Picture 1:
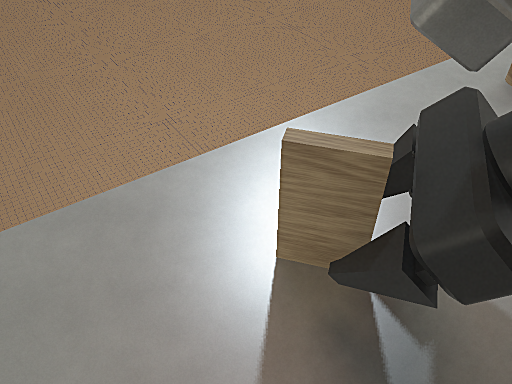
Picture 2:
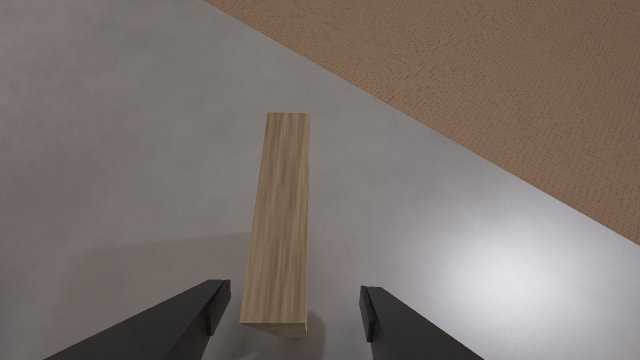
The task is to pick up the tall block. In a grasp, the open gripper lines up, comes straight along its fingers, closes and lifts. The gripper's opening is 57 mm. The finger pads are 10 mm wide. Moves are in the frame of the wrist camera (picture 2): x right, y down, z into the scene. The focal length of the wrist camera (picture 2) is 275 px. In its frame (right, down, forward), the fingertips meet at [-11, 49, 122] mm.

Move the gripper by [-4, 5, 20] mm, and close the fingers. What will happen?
It's held firmly, and lifts cleanly.
